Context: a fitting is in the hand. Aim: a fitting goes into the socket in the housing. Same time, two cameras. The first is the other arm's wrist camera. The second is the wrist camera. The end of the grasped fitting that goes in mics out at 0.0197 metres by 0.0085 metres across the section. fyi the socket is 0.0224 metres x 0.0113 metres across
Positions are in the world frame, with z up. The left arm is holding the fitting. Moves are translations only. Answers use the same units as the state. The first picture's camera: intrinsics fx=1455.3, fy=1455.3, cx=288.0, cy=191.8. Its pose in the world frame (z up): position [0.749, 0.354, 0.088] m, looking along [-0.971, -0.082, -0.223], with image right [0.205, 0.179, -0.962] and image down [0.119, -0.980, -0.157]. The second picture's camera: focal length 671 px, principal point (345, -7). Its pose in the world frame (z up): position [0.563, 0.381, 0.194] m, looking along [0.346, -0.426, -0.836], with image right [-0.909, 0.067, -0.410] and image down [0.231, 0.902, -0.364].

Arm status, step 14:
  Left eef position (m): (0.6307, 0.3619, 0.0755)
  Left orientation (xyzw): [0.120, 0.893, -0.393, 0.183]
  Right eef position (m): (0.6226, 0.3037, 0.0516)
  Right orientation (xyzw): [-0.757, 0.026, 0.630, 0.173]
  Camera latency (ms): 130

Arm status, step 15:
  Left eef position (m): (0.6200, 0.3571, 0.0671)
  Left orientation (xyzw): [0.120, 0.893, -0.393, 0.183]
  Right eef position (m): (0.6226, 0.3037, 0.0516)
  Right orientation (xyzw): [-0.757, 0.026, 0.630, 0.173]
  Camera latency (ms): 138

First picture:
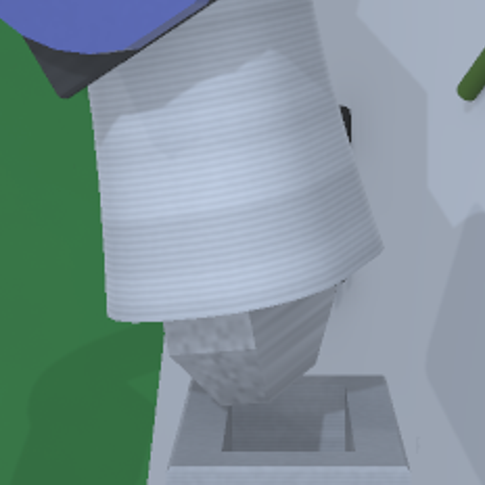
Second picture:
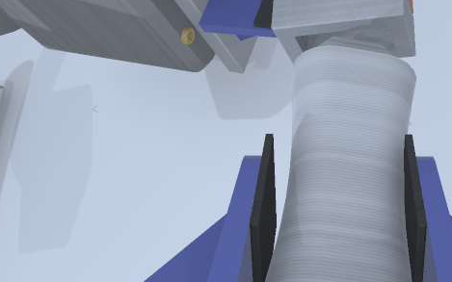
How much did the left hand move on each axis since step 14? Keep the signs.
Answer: (-0.0107, -0.0048, -0.0084)
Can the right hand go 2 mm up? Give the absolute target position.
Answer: (0.6226, 0.3037, 0.0536)
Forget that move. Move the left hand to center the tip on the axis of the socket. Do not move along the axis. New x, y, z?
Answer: (0.6230, 0.3573, 0.0660)
